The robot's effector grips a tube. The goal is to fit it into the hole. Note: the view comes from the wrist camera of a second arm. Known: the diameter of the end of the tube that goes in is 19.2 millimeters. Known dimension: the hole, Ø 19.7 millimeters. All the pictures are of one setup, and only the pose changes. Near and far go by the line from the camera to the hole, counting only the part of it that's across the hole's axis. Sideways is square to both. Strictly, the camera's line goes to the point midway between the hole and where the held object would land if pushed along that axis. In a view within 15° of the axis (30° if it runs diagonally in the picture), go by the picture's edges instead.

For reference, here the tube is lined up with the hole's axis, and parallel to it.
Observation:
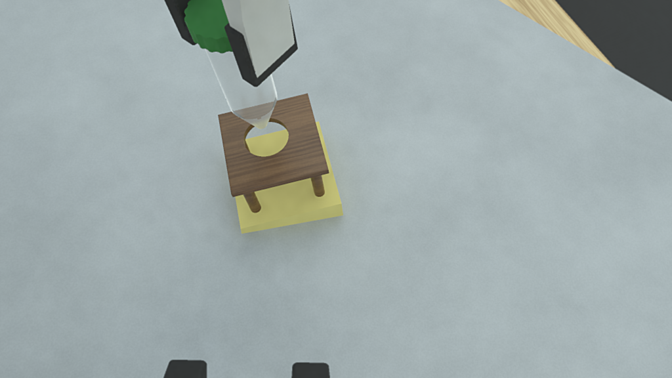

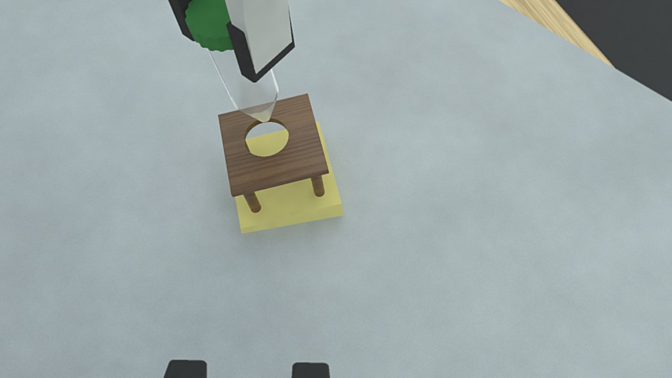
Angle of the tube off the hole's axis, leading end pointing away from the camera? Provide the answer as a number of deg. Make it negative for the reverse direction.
1
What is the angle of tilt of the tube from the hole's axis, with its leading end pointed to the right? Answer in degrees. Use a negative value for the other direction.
2
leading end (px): (264, 117)
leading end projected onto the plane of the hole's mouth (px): (266, 123)
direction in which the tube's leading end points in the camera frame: [0.11, 0.44, 0.89]

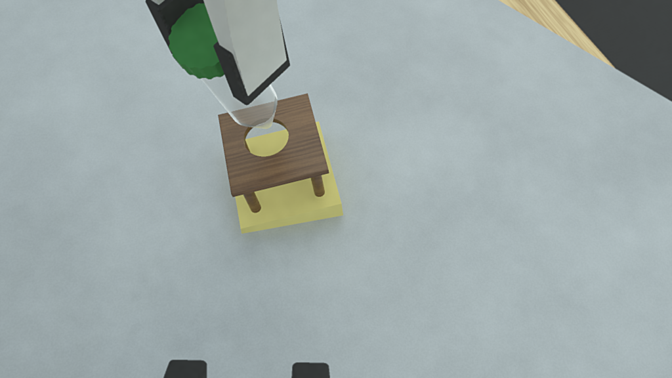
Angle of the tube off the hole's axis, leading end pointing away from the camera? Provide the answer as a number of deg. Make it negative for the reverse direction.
6
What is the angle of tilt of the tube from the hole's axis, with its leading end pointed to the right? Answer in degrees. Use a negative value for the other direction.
8
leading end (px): (266, 123)
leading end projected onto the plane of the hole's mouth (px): (271, 137)
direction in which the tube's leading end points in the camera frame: [0.18, 0.32, 0.93]

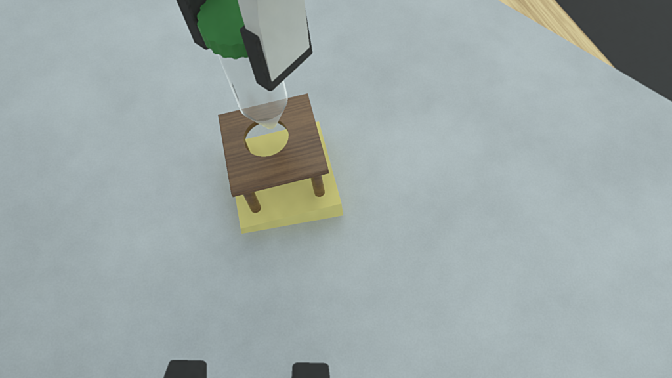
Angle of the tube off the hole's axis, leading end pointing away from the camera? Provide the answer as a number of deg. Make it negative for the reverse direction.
2
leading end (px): (270, 124)
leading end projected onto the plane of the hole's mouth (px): (275, 137)
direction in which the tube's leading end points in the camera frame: [0.06, 0.43, 0.90]

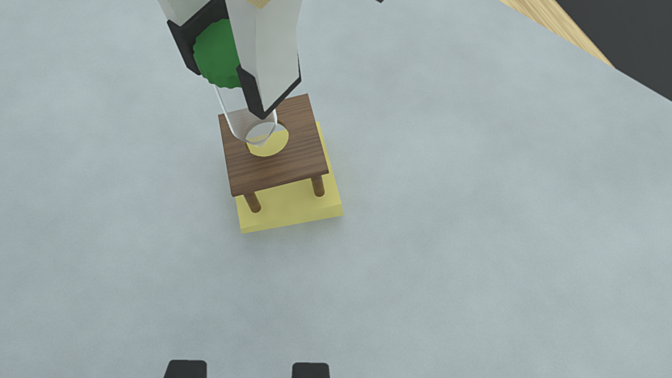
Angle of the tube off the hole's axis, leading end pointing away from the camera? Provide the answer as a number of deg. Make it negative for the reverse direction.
4
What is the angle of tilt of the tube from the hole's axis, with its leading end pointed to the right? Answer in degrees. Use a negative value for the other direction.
-2
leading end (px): (259, 142)
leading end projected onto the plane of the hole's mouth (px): (260, 142)
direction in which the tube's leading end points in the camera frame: [0.02, 0.41, 0.91]

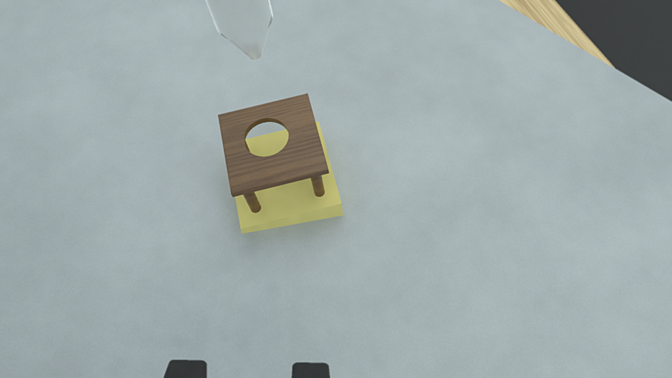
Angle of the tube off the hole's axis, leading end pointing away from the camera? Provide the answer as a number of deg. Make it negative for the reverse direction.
0
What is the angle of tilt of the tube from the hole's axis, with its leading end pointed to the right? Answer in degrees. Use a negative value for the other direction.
0
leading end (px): (255, 54)
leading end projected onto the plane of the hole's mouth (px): (277, 129)
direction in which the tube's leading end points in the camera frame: [0.08, 0.46, 0.89]
